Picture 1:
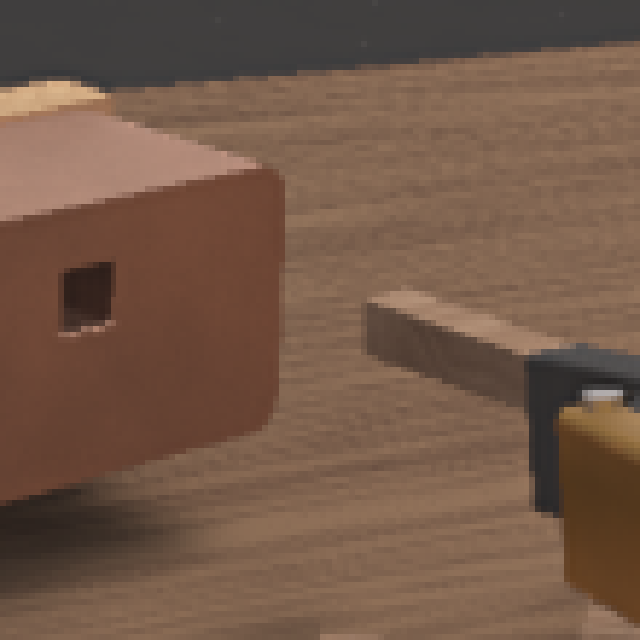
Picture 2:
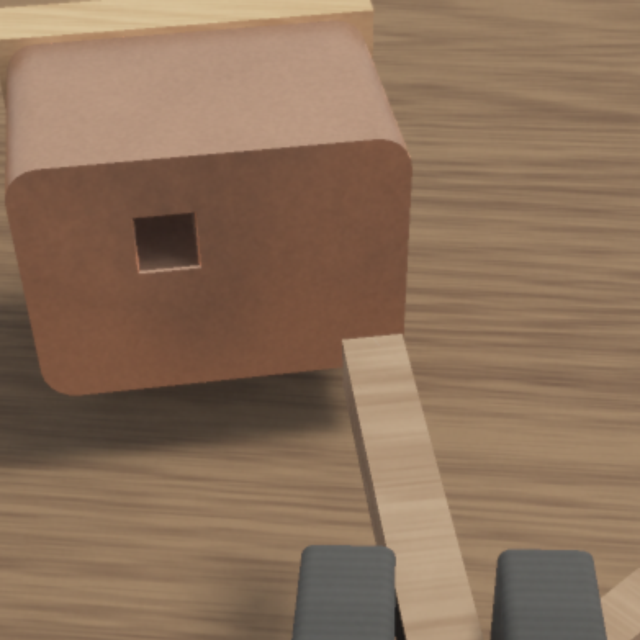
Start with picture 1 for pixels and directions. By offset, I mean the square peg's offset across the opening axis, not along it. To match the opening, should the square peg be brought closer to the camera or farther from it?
Closer
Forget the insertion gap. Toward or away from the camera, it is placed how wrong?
Too far away from the camera
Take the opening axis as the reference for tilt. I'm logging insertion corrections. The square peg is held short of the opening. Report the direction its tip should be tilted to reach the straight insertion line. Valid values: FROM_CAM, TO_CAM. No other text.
TO_CAM
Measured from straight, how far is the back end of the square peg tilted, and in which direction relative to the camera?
1.9°, toward the camera
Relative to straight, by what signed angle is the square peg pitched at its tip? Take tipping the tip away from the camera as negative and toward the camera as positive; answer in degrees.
-1.9°
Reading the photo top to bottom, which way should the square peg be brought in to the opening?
Toward the bottom
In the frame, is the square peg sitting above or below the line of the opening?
Above
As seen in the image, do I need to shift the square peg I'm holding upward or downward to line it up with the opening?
downward
